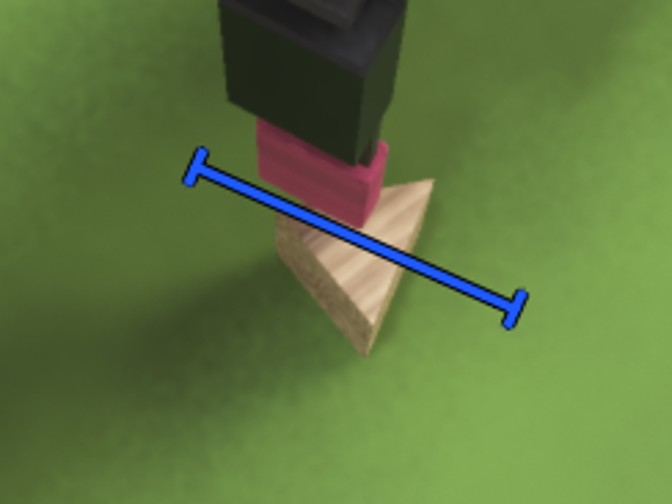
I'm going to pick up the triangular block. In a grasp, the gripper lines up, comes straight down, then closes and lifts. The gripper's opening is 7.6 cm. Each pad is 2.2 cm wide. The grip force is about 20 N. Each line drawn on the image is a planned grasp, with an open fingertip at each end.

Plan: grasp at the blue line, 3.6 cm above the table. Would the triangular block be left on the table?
No.
